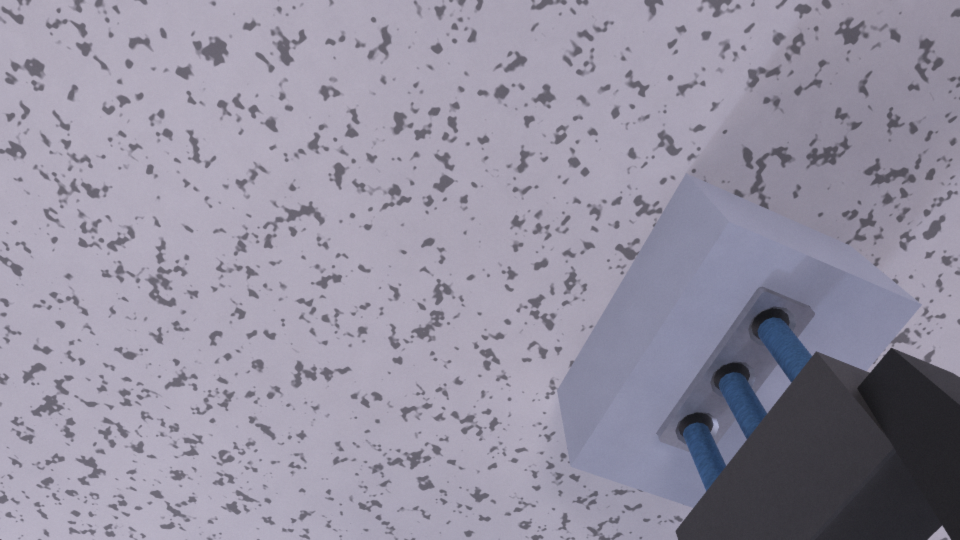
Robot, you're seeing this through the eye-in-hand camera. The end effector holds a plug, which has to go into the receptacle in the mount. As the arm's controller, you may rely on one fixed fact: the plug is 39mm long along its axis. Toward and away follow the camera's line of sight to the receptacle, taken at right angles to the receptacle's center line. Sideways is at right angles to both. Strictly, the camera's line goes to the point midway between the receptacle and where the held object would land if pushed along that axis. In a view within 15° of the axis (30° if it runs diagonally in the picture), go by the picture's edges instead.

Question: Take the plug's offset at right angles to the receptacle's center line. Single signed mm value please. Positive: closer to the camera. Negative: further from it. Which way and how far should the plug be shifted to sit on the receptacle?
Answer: -0.7
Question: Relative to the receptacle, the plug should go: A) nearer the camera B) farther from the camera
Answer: B
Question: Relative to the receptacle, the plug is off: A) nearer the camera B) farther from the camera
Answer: A
